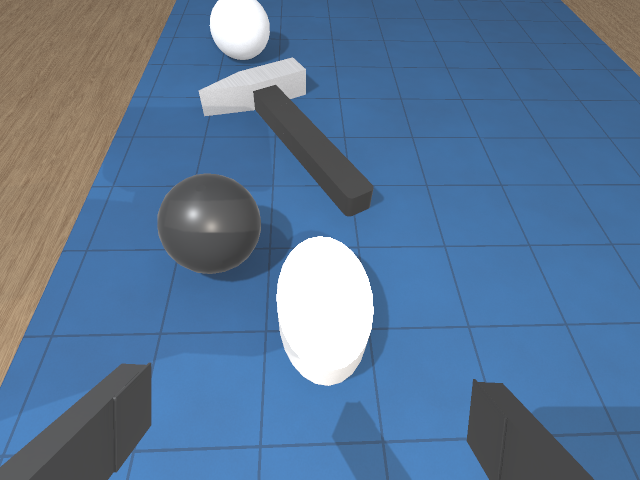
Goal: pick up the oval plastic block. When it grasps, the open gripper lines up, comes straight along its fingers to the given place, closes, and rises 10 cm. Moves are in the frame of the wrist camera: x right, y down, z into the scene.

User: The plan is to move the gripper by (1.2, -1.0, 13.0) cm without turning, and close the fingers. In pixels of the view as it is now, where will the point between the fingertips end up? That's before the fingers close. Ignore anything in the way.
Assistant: (337, 288)

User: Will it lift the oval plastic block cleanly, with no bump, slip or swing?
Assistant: Yes

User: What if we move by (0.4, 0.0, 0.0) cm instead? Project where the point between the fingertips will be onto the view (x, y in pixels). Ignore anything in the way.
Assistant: (326, 401)

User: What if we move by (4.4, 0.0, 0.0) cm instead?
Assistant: (498, 402)

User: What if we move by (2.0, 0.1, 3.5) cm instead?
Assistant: (375, 359)

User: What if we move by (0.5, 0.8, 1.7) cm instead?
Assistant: (328, 404)

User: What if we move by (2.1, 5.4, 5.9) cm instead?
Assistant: (368, 479)

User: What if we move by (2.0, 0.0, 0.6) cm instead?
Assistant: (393, 392)
